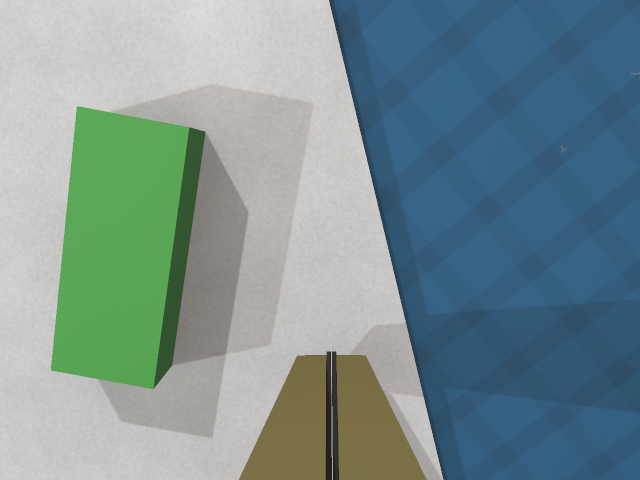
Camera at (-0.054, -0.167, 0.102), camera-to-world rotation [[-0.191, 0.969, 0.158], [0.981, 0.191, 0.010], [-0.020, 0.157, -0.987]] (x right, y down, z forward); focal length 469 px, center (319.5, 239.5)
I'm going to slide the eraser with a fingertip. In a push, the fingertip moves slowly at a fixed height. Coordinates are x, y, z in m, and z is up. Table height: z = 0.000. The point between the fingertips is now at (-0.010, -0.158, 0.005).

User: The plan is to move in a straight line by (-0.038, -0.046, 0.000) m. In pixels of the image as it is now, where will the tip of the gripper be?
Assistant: (149, 158)

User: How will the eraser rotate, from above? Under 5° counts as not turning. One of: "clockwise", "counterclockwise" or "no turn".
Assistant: counterclockwise

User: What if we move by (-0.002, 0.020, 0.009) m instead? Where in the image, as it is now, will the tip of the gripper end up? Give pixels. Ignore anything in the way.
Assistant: (432, 399)
